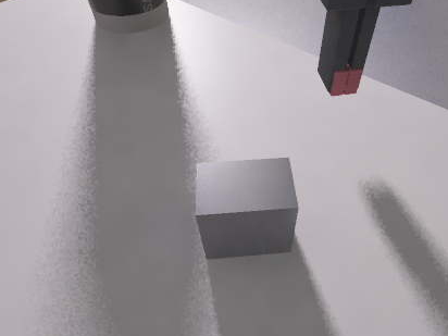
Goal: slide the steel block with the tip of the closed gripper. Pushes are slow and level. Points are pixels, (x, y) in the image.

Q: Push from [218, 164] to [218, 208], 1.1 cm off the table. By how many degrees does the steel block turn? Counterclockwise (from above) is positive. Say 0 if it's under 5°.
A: 31
